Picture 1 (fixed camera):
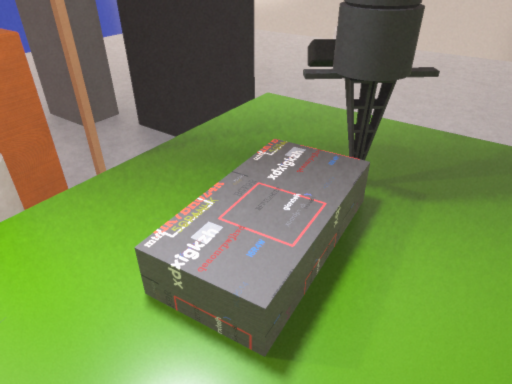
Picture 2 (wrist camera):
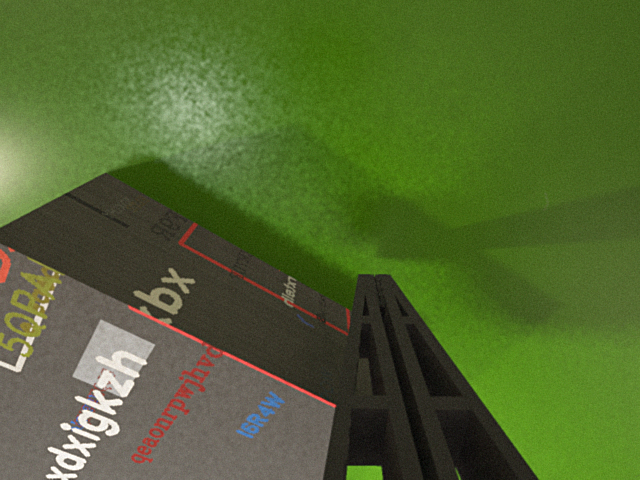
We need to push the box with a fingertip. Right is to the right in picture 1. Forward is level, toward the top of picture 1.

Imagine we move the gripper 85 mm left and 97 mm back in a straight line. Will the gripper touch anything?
Yes
